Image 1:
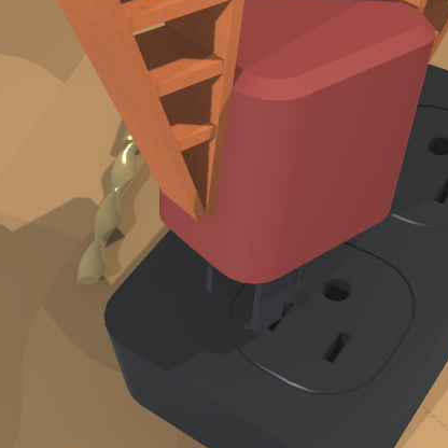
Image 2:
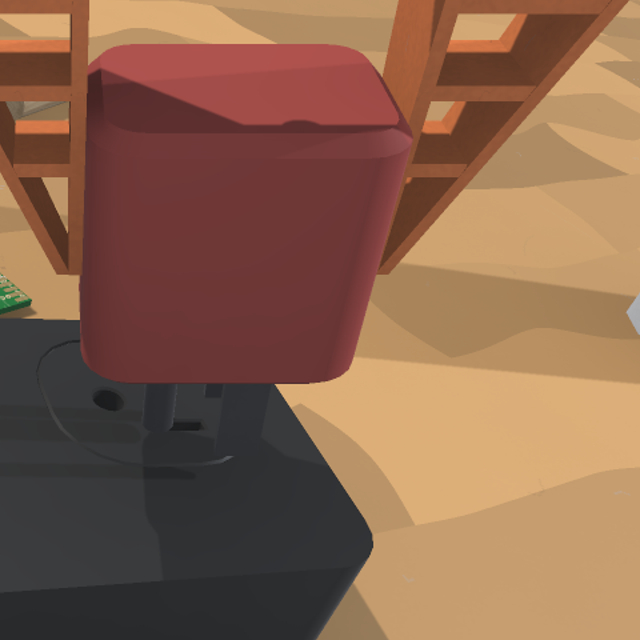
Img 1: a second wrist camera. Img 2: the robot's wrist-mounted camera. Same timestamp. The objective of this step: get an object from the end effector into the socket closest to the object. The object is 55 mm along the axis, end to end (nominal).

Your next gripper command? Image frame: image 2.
Tilt the object's rear end 11° right and 8° to the far side, pivoting on its tip. Turn it 15° counterclockwise, as seen from its rear end. Shift the object 9.2 mm left and 5.8 mm to the far side. Then slide it straight in.

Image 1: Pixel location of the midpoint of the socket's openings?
(320, 310)

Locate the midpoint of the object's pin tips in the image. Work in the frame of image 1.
(263, 293)

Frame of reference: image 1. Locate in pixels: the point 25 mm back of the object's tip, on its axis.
(277, 187)

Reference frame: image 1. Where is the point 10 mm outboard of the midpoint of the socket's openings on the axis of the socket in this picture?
(322, 280)

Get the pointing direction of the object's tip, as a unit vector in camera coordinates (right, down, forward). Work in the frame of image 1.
[0.00, 0.73, 0.68]

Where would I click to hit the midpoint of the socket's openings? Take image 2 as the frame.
(142, 398)

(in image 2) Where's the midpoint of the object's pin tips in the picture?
(195, 424)

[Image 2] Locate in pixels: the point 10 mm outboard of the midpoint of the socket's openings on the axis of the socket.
(160, 349)

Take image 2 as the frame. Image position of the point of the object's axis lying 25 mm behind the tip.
(213, 293)

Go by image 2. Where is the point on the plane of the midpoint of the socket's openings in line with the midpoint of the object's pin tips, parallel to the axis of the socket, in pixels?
(188, 440)

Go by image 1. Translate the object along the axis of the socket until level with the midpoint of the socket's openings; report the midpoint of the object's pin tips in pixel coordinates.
(263, 303)
